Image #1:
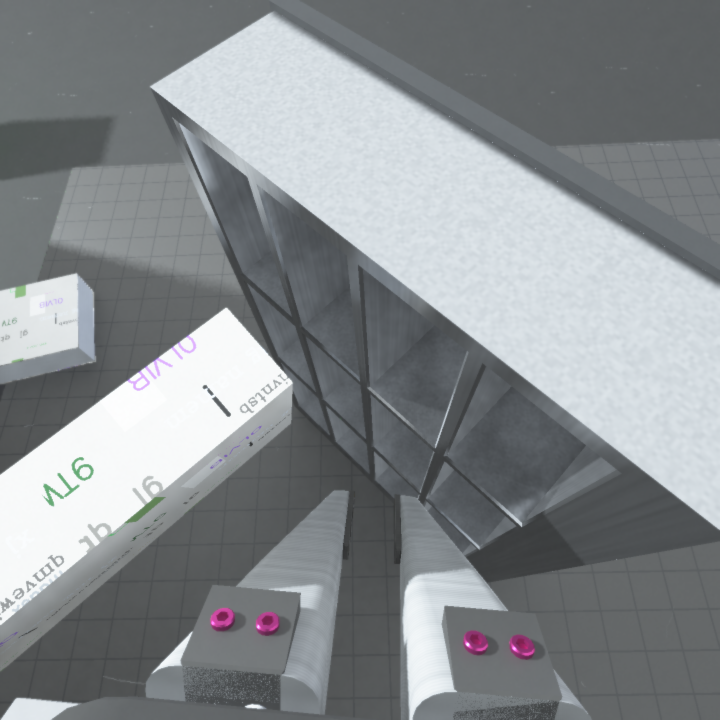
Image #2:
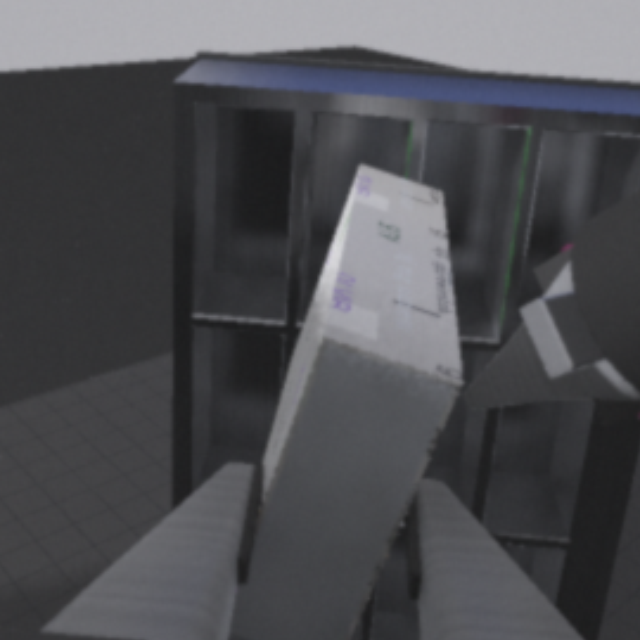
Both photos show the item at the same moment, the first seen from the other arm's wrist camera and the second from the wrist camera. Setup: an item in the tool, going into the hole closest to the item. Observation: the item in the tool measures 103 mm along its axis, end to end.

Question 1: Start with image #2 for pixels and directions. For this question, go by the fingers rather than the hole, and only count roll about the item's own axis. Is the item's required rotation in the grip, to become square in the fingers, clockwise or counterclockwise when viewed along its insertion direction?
Counterclockwise
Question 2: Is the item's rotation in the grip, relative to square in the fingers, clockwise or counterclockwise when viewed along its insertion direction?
Clockwise
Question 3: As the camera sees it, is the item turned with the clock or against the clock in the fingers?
with
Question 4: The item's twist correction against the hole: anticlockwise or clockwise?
The twist correction is anticlockwise.
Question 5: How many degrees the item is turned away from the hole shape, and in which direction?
14.3° clockwise
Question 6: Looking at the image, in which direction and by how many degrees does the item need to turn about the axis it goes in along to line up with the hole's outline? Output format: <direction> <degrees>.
counterclockwise 14.3
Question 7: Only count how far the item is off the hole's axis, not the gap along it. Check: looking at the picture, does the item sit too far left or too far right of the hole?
Too far right
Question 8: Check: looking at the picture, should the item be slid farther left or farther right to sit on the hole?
Farther left
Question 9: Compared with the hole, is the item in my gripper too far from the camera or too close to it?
It's too far from the camera.
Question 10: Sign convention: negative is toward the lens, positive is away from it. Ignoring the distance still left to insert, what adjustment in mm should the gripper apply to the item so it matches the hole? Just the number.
-6.1
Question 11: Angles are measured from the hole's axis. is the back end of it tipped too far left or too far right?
left
